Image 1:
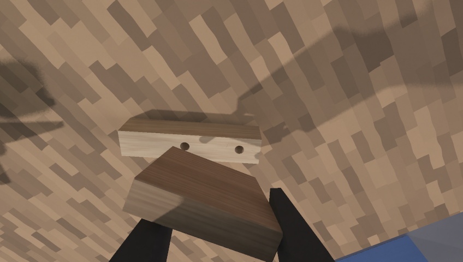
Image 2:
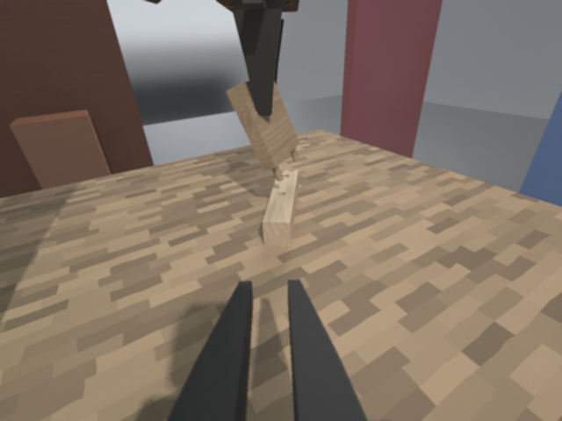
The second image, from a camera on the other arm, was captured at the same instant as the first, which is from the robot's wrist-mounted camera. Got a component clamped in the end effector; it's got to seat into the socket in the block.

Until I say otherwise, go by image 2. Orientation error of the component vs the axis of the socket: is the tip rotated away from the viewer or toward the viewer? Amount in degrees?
Toward, 5°
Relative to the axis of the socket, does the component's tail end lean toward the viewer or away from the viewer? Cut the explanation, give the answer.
Away
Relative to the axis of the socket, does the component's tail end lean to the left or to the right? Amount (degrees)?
Left, 21°
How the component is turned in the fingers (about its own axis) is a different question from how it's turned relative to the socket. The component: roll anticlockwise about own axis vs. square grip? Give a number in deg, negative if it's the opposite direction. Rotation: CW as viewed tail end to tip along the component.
-23
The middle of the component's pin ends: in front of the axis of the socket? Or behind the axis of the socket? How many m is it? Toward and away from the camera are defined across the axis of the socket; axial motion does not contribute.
0.000 m
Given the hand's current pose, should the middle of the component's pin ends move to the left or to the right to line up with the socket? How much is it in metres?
Left, 0.006 m
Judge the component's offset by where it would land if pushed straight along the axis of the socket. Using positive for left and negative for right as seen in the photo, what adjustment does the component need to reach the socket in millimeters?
+6 mm
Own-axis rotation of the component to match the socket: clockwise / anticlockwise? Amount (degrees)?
Anticlockwise, 19°
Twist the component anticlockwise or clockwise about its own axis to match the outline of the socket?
Anticlockwise
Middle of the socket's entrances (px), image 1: [212, 148]
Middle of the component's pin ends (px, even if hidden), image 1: [211, 165]
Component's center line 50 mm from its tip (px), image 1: [208, 190]
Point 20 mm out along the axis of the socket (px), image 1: [209, 163]
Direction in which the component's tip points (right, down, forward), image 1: [-0.06, -0.09, 0.99]
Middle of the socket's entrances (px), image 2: [283, 184]
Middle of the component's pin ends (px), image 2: [289, 169]
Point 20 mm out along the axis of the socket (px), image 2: [283, 164]
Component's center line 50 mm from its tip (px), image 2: [266, 118]
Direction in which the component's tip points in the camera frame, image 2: [0.40, 0.83, 0.39]
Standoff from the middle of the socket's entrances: 0.014 m
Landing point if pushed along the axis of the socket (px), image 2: [289, 183]
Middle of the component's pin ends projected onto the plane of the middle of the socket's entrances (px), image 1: [213, 154]
